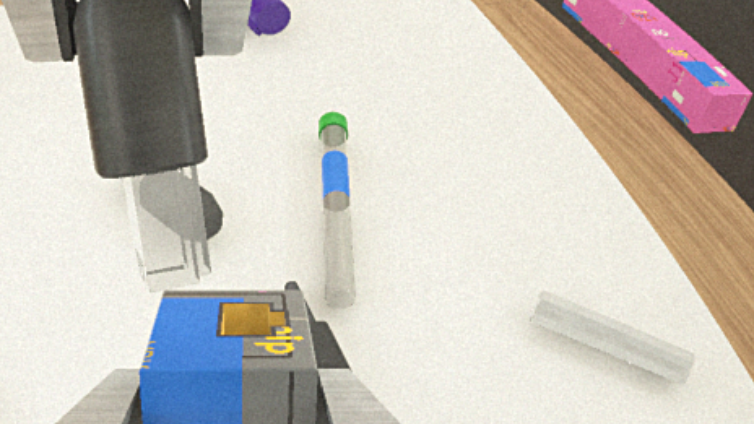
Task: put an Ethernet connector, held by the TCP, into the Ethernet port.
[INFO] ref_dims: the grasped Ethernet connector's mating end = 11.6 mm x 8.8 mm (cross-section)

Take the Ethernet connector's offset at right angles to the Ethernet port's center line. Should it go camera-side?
No.

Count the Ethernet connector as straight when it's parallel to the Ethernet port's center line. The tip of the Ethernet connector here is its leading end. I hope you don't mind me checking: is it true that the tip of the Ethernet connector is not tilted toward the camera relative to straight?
No

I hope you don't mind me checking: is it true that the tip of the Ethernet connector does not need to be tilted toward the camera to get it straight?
Yes

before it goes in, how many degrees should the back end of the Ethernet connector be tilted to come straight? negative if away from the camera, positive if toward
+4°

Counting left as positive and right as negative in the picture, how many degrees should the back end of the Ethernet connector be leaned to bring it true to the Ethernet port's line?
-7°

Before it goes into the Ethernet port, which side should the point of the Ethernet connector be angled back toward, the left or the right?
It should be angled back toward the left.

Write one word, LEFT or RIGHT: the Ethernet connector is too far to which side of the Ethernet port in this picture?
LEFT

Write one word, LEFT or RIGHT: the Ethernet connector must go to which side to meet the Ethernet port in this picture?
RIGHT
